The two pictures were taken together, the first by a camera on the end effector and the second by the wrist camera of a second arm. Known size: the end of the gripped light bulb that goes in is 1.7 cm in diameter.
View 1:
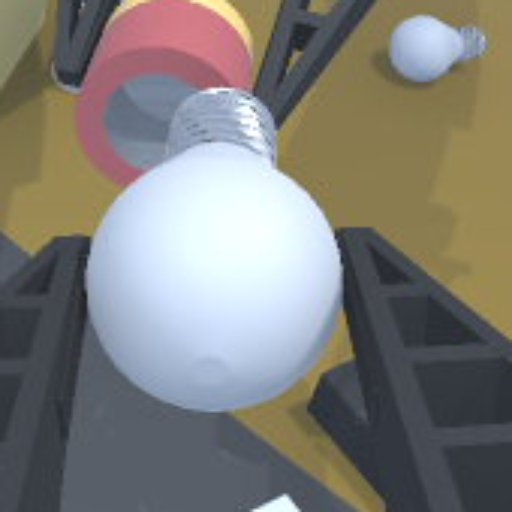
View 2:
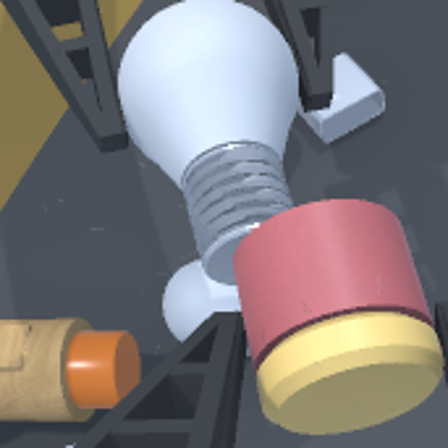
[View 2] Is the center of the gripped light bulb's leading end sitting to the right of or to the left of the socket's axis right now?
Left

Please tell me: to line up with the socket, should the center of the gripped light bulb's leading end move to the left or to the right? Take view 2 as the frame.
Right

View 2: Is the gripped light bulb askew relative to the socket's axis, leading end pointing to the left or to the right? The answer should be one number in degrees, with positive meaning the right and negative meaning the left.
+3

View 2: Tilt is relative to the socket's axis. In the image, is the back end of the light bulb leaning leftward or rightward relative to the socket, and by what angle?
Leftward, 3°

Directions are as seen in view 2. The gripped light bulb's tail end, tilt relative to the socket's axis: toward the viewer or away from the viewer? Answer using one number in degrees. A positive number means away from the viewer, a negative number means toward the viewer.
0

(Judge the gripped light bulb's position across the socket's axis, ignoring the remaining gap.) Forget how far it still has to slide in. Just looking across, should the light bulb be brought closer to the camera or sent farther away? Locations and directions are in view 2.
farther away

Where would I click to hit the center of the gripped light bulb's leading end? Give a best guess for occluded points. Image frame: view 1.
[222, 131]

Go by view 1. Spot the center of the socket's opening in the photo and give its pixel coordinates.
[159, 125]

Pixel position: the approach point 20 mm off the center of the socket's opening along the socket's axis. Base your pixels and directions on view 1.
[140, 197]

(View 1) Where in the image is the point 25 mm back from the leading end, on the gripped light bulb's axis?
[217, 227]

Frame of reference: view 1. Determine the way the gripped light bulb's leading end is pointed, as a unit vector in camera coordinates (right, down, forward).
[0.00, -0.55, 0.83]

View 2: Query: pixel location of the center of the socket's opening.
[318, 251]

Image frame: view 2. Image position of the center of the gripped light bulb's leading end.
[254, 259]

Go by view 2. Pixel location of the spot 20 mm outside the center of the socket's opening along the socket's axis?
[292, 152]

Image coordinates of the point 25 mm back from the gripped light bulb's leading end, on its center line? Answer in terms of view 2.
[221, 138]

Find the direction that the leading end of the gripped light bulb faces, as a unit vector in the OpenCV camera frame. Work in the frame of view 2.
[0.29, 0.81, -0.50]

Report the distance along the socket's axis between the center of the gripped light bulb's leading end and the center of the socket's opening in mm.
0.6 mm

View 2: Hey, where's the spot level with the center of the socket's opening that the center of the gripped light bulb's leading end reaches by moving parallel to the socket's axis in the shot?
[255, 262]

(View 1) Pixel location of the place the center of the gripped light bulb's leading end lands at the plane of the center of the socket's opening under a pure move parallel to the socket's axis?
[222, 130]

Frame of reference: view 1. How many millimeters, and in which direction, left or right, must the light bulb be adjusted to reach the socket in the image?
9.9 mm, left

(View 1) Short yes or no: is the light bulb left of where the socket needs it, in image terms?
No
